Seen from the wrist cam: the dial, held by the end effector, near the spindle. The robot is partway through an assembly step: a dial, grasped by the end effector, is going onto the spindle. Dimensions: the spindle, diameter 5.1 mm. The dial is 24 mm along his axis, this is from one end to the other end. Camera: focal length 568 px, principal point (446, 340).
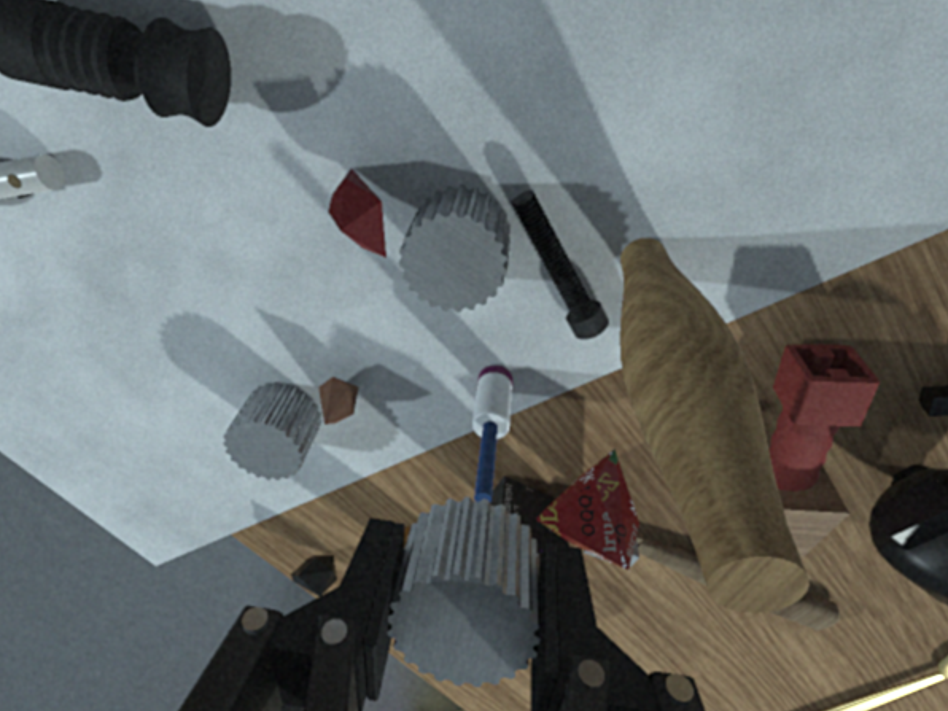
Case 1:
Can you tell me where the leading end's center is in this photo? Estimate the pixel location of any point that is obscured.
(472, 550)

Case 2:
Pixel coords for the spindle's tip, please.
(482, 498)

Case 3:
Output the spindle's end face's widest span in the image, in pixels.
18 px

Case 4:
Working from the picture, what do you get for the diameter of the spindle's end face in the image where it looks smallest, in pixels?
12 px

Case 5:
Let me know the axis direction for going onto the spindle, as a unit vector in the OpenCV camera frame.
[0.13, -0.55, 0.82]

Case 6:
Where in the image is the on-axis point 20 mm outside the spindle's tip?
(476, 558)

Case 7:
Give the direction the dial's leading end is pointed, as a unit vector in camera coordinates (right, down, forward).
[0.13, -0.39, 0.91]

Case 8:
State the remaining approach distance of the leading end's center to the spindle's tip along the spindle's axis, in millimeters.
26.2 mm

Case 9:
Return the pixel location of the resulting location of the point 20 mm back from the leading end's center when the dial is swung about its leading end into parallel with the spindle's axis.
(462, 630)

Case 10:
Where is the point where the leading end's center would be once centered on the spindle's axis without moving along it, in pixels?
(474, 579)

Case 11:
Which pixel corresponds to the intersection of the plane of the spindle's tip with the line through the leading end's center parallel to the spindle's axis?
(481, 470)

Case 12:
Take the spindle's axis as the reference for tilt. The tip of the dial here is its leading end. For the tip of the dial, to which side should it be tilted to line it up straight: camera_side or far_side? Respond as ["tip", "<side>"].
["tip", "camera_side"]

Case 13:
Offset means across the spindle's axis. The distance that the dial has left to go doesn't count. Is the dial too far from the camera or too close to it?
Too close to the camera, by 11.5 mm.

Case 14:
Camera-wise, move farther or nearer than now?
Farther

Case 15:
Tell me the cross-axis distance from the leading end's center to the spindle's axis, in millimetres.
11.6 mm
